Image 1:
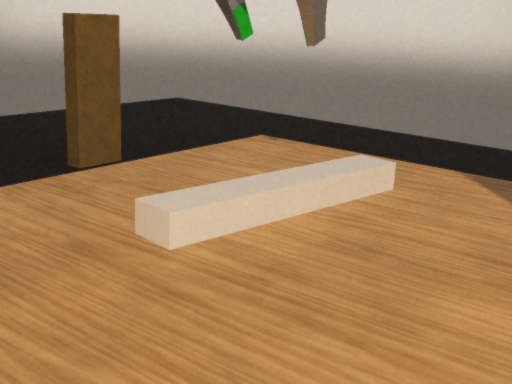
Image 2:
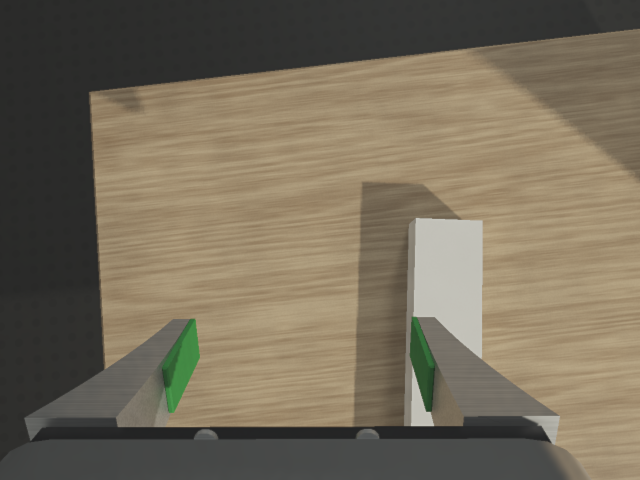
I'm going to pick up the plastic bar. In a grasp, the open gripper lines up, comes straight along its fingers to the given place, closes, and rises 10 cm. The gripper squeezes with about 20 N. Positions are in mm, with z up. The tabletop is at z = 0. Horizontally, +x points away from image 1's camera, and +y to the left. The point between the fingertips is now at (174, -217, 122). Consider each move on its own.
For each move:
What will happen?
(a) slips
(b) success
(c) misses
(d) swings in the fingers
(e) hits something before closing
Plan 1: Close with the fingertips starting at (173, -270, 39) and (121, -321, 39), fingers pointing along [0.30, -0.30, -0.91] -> c
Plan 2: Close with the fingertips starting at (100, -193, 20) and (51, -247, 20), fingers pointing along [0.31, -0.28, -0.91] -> b
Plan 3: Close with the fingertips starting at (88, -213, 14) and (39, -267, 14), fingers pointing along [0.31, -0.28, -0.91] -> e
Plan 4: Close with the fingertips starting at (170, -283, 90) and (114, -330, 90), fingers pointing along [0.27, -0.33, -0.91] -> c
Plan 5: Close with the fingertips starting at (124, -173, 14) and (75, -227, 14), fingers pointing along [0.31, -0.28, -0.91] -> e
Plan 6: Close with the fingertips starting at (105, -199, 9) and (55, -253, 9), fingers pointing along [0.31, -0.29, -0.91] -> b
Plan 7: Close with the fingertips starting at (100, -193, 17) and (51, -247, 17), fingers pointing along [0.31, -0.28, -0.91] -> b
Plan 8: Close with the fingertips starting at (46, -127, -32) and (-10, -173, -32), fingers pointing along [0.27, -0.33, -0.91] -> e
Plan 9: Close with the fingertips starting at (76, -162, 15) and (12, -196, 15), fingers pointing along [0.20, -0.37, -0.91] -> d
